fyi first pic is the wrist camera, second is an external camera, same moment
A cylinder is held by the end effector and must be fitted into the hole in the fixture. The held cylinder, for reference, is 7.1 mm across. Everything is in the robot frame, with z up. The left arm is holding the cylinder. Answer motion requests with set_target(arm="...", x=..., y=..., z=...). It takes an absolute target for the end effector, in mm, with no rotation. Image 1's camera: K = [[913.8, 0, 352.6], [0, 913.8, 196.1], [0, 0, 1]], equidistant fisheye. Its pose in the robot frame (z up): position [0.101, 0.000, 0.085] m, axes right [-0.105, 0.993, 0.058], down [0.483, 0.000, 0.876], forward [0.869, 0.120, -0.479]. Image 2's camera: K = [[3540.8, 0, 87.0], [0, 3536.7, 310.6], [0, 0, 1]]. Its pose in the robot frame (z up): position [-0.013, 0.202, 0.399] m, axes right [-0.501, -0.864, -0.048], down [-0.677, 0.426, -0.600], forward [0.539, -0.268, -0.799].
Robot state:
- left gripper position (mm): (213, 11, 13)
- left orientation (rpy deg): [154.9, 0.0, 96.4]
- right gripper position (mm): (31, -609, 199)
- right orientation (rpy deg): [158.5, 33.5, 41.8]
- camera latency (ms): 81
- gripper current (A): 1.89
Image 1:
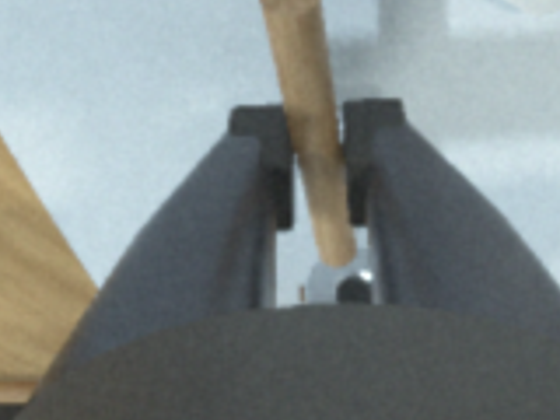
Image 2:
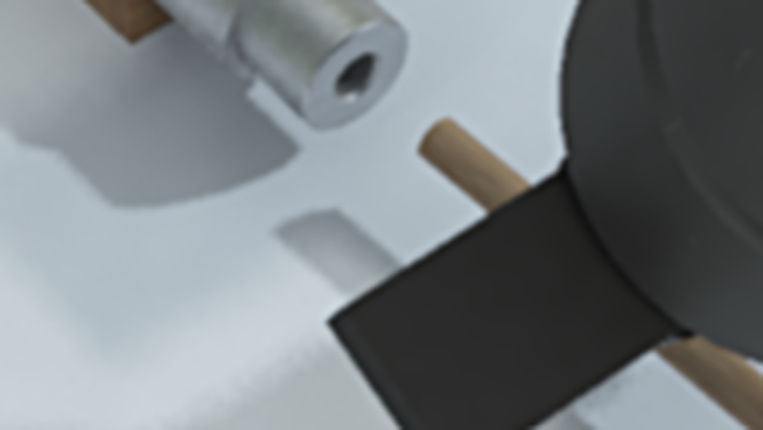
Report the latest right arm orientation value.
[158.5, 33.5, 41.8]

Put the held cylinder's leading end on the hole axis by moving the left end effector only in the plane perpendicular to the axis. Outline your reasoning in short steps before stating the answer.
Now at (213, 11, 13)
Move by (0, 3, 3)
x: 213 + 0 = 213
y: 11 + 3 = 14
z: 13 + 3 = 16
Answer: set_target(arm="left", x=213, y=14, z=16)
